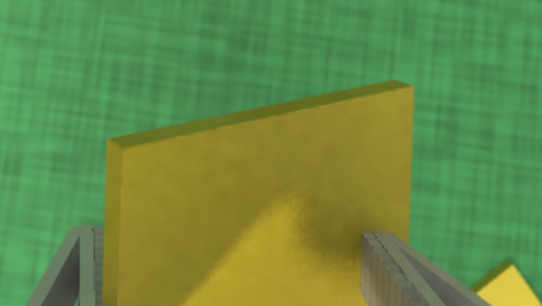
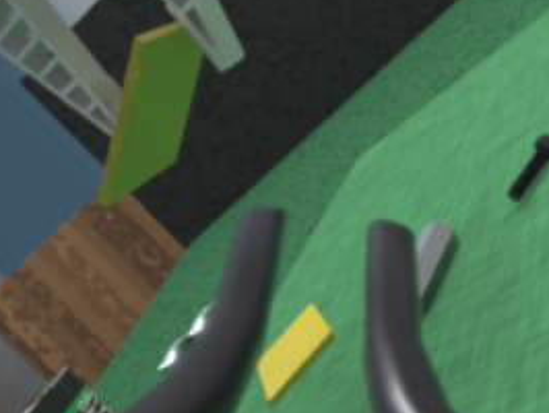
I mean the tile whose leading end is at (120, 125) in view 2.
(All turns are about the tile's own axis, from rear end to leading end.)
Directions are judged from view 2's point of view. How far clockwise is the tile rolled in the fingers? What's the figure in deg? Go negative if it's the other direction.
-28.8
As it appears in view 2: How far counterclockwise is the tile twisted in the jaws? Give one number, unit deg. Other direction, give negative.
+28.8
